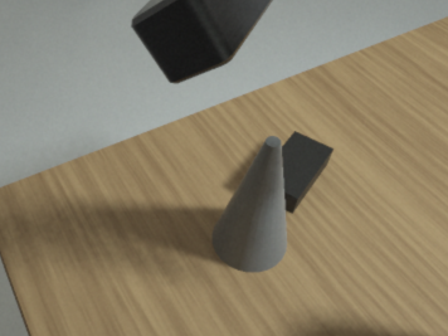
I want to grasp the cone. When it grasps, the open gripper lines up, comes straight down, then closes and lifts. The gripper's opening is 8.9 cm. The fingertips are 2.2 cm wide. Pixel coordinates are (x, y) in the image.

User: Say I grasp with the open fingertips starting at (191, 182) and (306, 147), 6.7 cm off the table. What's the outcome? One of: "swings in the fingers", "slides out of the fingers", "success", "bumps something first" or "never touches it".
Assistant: slides out of the fingers
